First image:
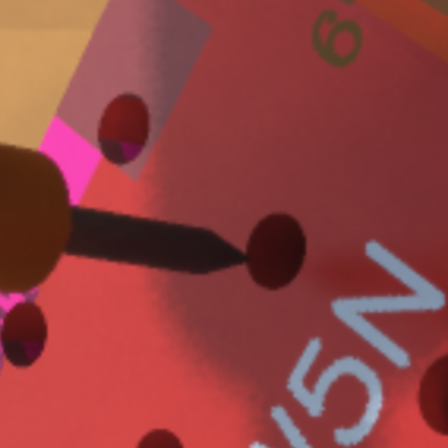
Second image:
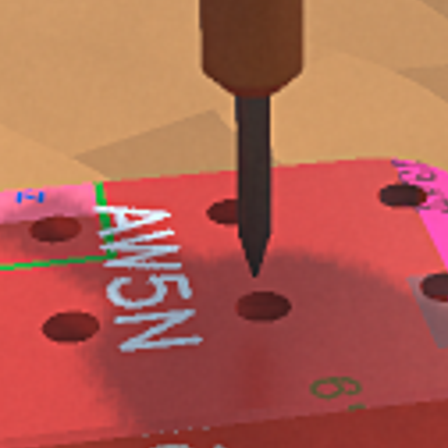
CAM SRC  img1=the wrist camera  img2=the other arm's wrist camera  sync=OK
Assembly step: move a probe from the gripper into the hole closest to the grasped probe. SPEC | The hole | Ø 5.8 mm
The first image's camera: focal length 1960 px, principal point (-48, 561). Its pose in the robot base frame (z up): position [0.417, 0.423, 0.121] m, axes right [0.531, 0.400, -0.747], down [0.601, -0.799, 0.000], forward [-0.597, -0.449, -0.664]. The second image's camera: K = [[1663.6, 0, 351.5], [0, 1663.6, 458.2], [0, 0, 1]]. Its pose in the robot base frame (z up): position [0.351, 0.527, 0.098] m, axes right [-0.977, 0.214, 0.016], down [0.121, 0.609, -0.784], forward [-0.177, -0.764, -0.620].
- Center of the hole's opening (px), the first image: (275, 251)
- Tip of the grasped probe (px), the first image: (247, 259)
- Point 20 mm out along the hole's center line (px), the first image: (89, 220)
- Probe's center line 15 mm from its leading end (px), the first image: (106, 236)
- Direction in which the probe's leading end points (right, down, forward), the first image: [0.75, 0.01, 0.66]
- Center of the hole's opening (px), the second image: (262, 306)
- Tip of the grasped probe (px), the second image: (255, 276)
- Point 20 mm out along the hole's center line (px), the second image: (259, 130)
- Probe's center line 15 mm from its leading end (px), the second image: (253, 144)
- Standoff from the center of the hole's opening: 3.3 mm
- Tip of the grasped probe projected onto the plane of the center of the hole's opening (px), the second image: (255, 303)
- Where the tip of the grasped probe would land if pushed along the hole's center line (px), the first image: (275, 263)

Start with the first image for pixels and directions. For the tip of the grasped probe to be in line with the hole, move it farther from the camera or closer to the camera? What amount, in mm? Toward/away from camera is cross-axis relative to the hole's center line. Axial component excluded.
0.3 mm farther

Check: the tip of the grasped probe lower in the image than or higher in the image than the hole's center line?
Lower

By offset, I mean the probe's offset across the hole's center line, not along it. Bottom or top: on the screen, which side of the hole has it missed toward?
bottom

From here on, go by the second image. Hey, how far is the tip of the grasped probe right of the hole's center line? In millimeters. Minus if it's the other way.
-0.7

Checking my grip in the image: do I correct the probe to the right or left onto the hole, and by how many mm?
Right, 0.7 mm
